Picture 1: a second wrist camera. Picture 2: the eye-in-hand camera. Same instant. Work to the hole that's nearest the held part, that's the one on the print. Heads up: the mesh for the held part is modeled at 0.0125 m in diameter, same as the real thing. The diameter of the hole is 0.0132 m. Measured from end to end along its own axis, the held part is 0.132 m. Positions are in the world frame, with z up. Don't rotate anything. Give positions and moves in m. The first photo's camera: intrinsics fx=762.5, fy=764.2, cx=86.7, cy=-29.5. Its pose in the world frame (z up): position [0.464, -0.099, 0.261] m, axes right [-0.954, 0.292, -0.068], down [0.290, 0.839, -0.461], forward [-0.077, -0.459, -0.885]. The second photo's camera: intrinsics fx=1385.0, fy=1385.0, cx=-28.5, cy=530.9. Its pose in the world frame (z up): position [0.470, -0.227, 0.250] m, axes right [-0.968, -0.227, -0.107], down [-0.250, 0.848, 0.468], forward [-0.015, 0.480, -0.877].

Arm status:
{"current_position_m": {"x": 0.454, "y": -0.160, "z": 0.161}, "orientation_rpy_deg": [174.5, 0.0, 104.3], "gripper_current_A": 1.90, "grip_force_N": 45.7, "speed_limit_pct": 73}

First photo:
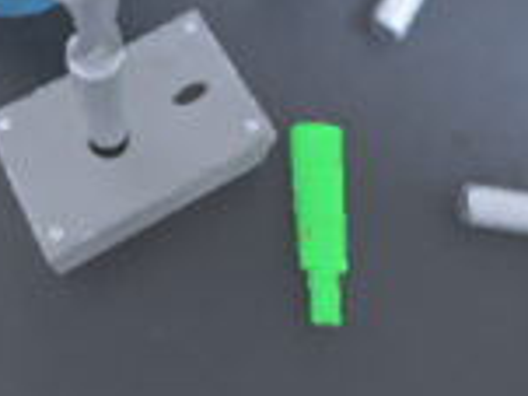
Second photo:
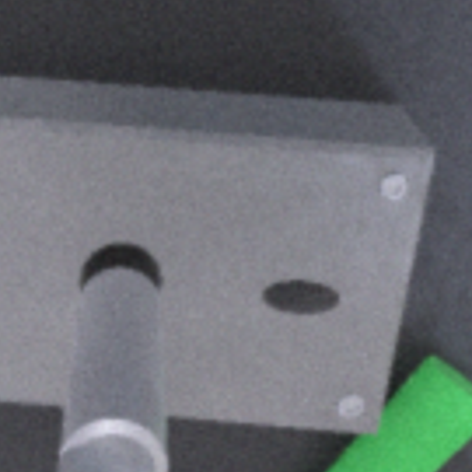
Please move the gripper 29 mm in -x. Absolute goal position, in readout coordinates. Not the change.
{"x": 0.425, "y": -0.160, "z": 0.161}
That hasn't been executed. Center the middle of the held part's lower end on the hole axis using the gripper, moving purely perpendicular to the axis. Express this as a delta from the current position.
{"x": 0.000, "y": 0.000, "z": 0.000}
